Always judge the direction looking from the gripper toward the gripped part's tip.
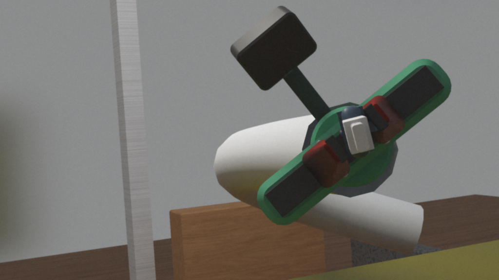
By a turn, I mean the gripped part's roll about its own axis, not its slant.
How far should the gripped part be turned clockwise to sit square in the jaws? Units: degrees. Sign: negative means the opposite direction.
+25
